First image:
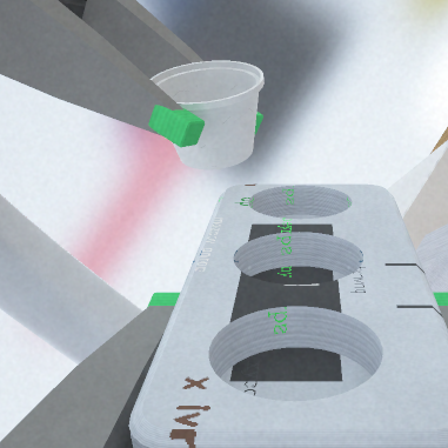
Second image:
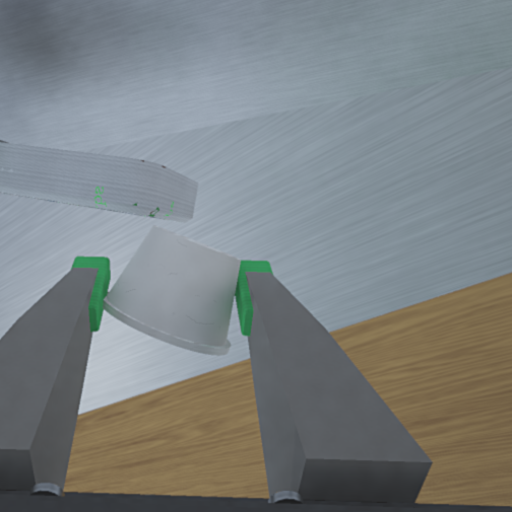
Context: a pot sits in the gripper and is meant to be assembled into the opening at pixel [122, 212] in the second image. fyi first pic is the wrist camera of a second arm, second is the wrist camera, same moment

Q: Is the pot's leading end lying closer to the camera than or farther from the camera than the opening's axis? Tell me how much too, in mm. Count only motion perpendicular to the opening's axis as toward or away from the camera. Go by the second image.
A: closer, 41.7 mm
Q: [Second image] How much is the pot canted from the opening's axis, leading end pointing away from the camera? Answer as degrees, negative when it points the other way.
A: -1
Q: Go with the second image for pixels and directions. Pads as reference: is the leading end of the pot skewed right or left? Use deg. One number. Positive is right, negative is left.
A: 20
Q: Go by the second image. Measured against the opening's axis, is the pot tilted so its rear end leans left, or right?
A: left
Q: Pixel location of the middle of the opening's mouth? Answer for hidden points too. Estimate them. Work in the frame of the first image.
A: (300, 200)
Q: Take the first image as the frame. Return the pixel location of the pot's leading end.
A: (216, 152)
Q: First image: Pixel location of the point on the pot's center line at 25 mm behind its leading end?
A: (204, 81)
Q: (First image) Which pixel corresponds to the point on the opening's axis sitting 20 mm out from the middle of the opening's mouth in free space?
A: (299, 133)
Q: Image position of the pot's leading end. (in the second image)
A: (196, 242)
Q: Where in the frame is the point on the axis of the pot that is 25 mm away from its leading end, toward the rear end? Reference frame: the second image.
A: (164, 324)
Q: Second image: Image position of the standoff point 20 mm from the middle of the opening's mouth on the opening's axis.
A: (113, 267)
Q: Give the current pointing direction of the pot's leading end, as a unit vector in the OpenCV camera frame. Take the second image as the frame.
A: [0.36, -0.92, -0.11]
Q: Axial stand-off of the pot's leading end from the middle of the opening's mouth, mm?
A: 5.2 mm
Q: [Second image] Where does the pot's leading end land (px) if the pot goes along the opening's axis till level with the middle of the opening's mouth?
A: (200, 223)
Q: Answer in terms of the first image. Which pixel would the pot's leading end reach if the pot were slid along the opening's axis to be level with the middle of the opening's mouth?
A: (217, 167)
